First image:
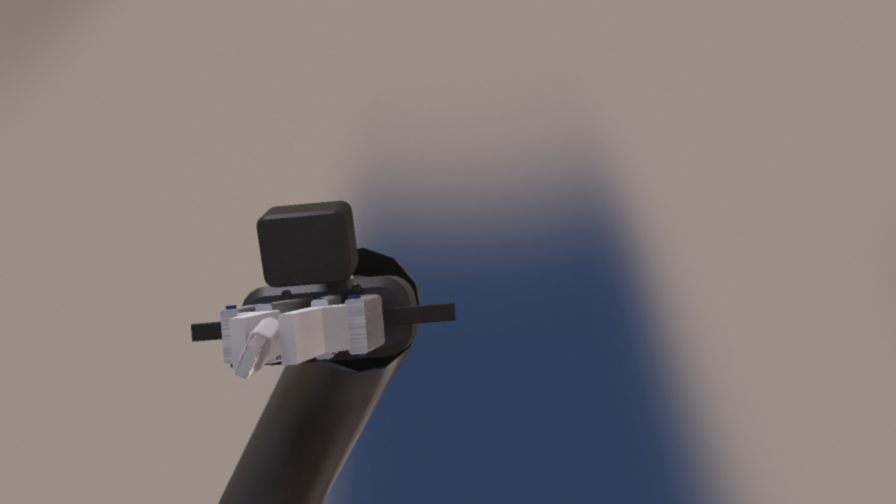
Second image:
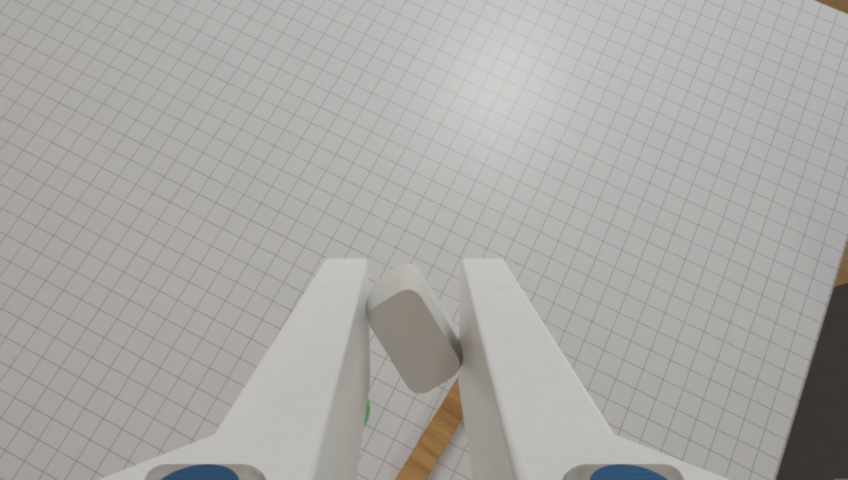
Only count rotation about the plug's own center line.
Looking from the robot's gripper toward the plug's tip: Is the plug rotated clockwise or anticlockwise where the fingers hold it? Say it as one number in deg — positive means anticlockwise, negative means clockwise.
31

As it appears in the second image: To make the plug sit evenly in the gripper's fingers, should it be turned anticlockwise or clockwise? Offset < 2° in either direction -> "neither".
Clockwise

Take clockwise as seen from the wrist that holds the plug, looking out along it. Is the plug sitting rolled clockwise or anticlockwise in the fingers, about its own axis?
Anticlockwise

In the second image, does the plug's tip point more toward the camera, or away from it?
Away

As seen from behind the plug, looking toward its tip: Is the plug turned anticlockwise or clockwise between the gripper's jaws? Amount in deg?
Anticlockwise, 31°
